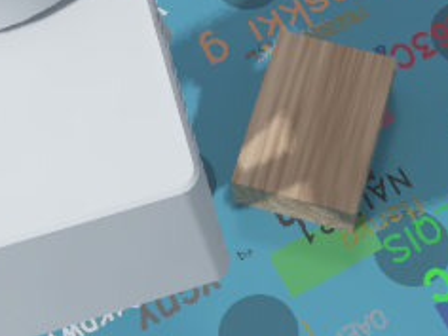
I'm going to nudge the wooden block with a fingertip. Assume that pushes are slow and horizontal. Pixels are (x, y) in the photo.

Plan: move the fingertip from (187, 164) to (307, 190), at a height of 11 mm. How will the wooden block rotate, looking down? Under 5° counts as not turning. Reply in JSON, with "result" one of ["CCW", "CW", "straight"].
{"result": "CCW"}
